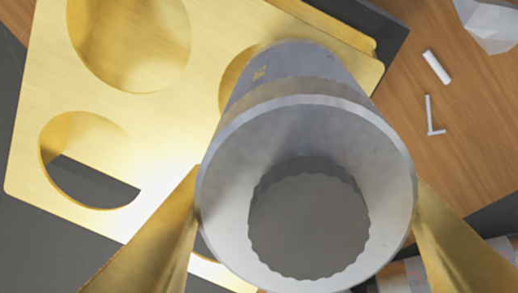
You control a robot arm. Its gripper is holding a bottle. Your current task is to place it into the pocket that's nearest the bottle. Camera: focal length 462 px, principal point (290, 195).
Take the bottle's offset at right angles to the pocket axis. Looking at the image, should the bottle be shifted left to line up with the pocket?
Yes
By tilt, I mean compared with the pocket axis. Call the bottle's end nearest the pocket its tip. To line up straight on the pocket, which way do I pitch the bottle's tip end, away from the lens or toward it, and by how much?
Toward the lens, 6°
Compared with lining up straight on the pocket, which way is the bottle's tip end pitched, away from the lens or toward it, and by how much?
Away from the lens, 6°
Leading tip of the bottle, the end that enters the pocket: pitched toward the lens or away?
Away
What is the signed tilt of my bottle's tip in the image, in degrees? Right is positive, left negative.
-5°
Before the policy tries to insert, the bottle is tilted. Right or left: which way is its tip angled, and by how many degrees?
Left, 5 degrees
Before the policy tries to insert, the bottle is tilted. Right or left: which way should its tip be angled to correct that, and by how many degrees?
Right, 5 degrees
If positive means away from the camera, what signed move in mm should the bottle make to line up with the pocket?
+9 mm
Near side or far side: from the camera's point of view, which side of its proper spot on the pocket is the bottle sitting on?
Near side
